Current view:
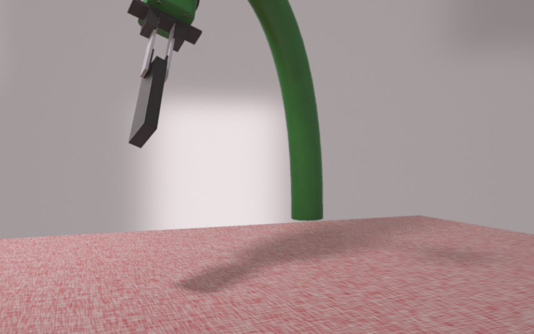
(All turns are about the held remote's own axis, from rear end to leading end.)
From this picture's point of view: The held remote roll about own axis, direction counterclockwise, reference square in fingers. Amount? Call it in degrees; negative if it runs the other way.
-6
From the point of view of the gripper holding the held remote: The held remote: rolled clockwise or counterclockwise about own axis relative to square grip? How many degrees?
Counterclockwise, 6°
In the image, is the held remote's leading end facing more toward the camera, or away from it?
Toward
